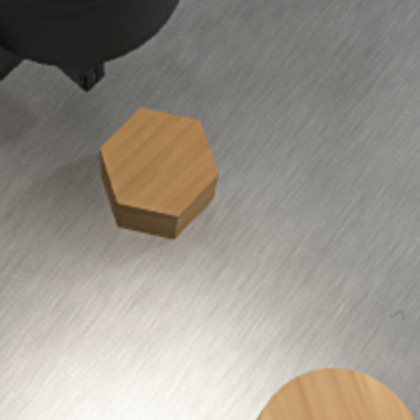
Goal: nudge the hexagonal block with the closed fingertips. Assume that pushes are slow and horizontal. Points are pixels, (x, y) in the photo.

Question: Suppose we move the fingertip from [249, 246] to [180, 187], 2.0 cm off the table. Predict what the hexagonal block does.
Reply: It slides along with almost no turn.
